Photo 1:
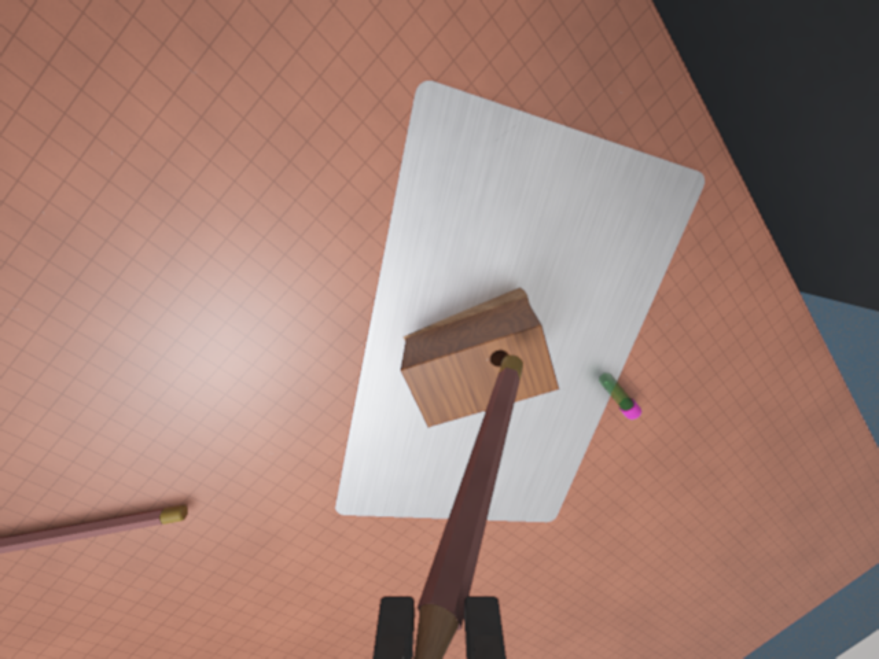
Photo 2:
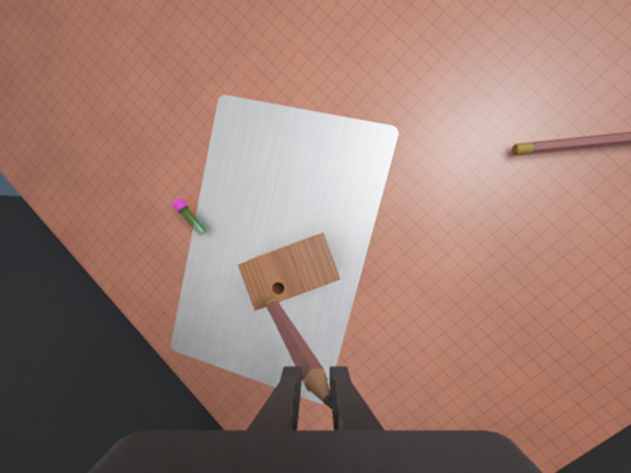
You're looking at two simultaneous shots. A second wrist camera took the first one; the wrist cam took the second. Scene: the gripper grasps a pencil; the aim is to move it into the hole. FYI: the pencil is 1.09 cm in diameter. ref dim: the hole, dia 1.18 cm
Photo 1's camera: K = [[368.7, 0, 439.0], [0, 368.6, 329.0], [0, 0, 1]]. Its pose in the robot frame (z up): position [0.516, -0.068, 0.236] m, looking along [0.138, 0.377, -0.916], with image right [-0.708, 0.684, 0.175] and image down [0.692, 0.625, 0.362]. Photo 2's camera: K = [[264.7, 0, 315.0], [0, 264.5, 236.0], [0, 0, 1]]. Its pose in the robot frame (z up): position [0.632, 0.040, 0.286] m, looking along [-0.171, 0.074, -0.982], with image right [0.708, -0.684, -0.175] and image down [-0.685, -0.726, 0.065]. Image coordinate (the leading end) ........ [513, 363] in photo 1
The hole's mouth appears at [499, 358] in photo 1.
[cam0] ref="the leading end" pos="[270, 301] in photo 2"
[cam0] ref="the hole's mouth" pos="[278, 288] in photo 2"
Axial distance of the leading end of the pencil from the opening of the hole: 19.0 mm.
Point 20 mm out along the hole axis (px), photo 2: [274, 292]
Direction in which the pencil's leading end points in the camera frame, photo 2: [-0.31, -0.02, 0.95]
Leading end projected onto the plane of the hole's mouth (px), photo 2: [274, 296]
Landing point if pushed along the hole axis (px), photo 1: [507, 346]
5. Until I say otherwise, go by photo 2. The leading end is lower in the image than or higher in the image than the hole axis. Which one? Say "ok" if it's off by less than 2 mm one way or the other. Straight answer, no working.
Lower
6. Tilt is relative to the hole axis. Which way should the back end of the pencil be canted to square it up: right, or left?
It should be canted left.
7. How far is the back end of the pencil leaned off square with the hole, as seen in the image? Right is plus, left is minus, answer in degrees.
18°
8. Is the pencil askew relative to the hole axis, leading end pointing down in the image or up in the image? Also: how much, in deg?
Up, 1°
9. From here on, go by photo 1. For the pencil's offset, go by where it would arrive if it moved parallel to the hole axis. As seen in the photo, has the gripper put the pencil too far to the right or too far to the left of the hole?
It has put it too far to the right.
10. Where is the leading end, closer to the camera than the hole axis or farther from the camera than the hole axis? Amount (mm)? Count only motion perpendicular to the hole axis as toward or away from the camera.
Closer, 6.3 mm
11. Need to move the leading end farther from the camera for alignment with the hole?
Yes
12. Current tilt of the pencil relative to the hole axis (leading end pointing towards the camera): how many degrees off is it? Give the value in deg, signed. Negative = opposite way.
-8
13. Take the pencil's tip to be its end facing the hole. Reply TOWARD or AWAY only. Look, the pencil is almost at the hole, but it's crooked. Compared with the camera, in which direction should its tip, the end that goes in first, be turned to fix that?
TOWARD
